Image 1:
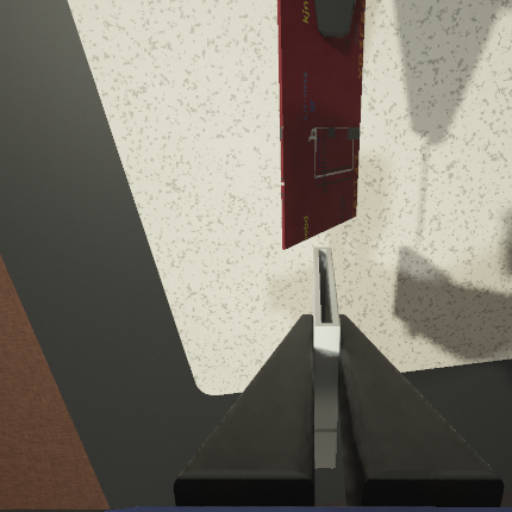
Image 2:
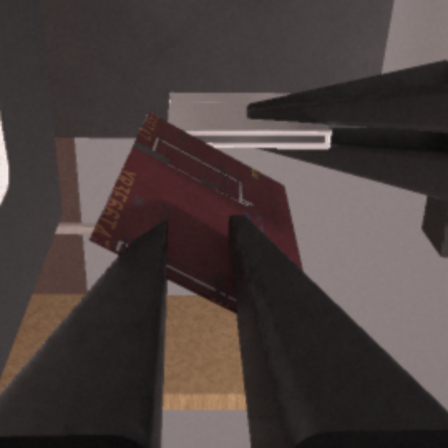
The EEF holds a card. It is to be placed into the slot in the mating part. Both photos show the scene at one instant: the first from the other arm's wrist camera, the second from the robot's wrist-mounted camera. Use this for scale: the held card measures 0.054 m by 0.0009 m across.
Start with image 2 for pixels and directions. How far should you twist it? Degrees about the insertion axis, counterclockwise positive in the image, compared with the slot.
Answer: +28
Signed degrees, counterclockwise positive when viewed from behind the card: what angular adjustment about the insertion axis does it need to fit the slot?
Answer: +28
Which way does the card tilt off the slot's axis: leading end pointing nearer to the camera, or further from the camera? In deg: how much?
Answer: Further, 1°
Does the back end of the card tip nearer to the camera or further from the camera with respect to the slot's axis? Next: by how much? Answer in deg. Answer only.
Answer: Nearer, 1°
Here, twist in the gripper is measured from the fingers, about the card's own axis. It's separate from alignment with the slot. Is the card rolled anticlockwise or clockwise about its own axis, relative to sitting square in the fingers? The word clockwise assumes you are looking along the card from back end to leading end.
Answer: Clockwise
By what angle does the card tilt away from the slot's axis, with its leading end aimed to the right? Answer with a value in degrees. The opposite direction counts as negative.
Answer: +4
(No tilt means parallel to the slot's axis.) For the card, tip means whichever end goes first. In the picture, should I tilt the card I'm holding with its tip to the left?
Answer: Yes
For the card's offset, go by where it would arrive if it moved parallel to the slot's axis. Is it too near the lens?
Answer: Yes
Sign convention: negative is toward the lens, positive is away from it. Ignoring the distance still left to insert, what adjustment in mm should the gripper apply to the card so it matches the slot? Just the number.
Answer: 4
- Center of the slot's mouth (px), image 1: (324, 278)
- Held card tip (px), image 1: (325, 230)
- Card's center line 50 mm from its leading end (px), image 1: (327, 70)
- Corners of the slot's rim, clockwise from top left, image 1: (318, 248), (326, 248), (333, 323), (321, 323)
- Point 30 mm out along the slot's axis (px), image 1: (325, 188)
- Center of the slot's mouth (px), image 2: (249, 139)
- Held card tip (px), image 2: (217, 150)
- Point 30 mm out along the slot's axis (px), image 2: (259, 171)
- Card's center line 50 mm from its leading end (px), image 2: (213, 217)
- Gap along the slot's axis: 13 mm
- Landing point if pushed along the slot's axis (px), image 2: (215, 137)
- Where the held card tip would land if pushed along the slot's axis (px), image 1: (324, 264)
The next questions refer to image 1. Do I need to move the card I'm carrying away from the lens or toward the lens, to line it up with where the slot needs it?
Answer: I need to move it toward the lens.
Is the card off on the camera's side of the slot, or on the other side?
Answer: the other side
